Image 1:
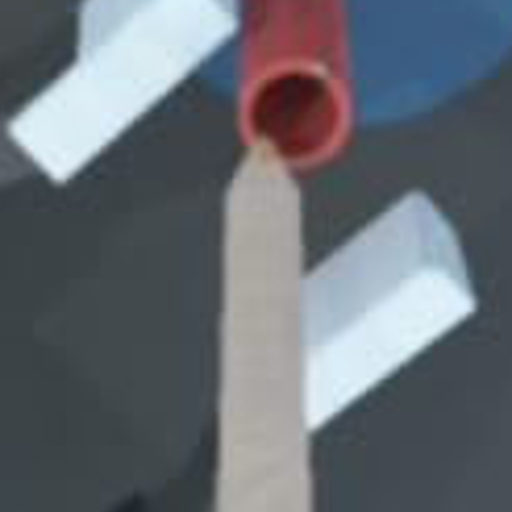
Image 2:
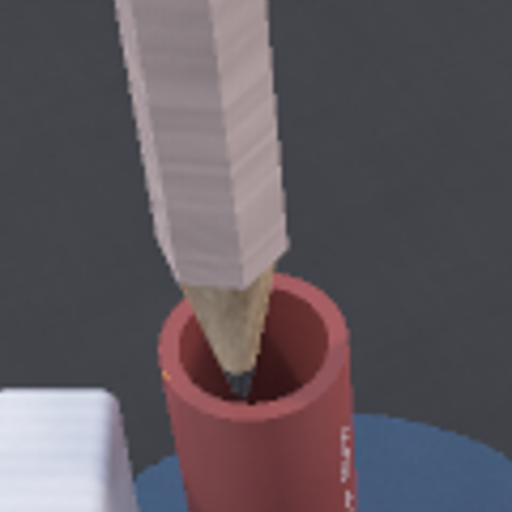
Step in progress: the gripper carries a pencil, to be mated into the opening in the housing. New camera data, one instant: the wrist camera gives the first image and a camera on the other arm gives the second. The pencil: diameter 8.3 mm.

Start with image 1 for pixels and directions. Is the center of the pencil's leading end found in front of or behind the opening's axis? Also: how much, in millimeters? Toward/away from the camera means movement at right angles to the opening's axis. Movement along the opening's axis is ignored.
behind, 2 mm
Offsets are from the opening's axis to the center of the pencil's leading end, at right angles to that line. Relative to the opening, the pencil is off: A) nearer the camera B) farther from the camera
B
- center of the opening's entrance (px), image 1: (294, 115)
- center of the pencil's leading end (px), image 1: (262, 135)
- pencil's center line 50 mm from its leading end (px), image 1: (263, 343)
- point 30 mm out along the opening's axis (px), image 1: (297, 230)
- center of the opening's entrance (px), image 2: (253, 343)
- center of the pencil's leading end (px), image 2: (242, 393)
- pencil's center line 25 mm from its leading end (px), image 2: (207, 134)
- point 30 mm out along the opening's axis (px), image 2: (213, 18)
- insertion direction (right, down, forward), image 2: [0.02, 0.60, 0.80]
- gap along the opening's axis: 0 mm
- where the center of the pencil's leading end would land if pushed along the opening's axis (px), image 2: (242, 394)
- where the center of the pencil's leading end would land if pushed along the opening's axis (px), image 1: (262, 135)
